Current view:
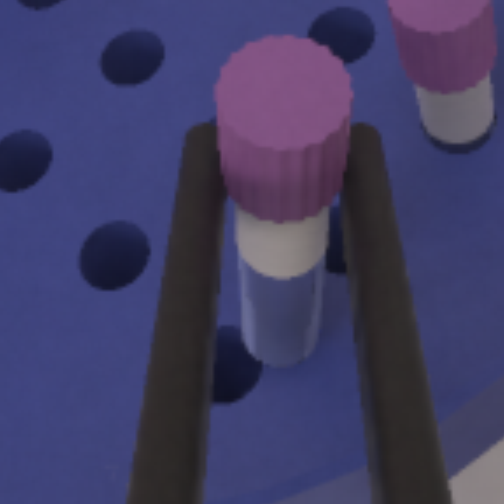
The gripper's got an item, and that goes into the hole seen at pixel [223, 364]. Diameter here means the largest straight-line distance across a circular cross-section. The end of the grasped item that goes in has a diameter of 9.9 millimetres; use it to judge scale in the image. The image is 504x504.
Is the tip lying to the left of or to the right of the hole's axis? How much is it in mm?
8 mm right

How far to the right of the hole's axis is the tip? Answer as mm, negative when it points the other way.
+8

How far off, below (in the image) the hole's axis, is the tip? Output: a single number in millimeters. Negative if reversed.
-3

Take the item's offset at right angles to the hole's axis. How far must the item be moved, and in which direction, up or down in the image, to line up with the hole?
3 mm down

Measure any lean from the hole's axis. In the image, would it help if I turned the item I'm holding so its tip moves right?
Yes

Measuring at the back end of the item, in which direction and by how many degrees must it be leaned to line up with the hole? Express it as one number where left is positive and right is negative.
+12°

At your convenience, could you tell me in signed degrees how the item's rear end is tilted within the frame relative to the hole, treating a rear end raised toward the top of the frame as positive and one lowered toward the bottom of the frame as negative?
+2°
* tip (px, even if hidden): (280, 332)
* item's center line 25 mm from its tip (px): (281, 248)
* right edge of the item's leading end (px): (315, 332)
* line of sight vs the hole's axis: 23 deg
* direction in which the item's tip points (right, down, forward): [0.00, 0.58, 0.81]
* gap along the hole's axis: 2 mm
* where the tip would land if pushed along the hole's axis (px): (284, 338)
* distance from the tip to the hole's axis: 9 mm
